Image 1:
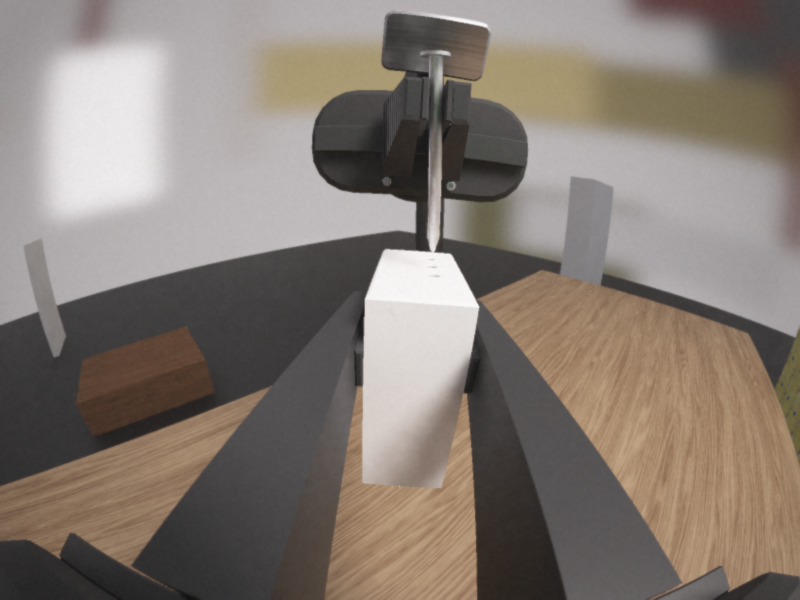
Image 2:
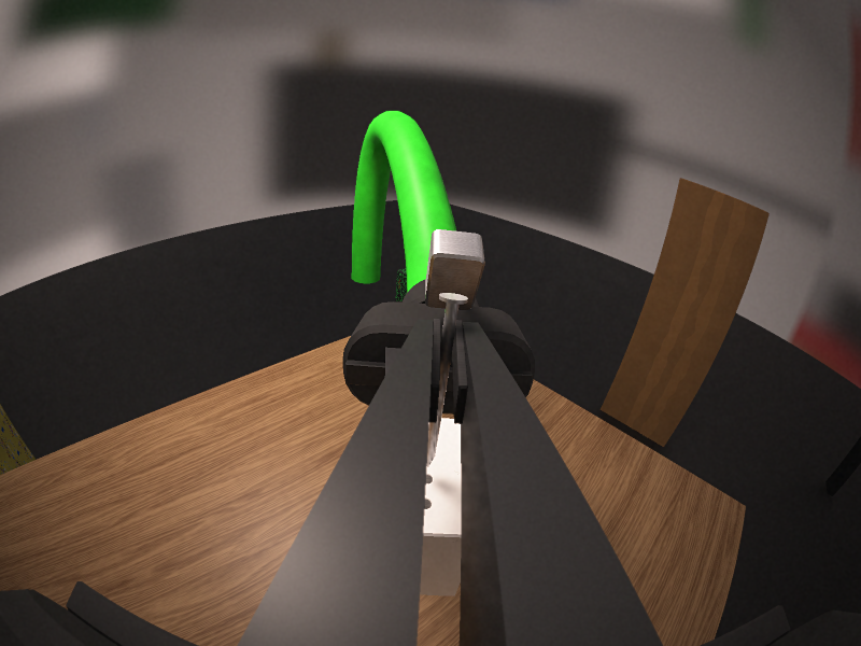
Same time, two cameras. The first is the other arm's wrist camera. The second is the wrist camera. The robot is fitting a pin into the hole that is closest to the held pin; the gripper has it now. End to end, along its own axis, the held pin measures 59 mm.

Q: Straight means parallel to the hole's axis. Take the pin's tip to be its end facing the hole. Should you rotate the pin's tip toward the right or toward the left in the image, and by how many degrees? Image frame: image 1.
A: Toward the left, 3°

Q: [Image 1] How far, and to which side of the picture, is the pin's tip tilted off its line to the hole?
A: 3° to the right

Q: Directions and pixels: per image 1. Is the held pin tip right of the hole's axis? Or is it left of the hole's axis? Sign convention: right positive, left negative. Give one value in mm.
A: 0

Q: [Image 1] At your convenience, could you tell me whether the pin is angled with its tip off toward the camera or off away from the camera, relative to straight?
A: Away

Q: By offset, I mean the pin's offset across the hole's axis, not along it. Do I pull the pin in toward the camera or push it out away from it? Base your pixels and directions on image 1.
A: Push it out away from the camera, 2 mm.

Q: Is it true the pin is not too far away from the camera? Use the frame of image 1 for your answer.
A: Yes
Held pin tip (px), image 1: (432, 253)
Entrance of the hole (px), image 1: (430, 266)
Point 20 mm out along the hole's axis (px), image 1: (436, 202)
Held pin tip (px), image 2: (427, 466)
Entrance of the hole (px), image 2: (427, 478)
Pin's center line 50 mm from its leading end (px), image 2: (449, 327)
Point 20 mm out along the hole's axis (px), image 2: (430, 441)
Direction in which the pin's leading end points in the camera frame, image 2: [-0.11, 0.94, 0.33]
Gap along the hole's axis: 5 mm
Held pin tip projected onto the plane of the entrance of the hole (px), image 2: (427, 474)
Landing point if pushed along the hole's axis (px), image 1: (431, 267)
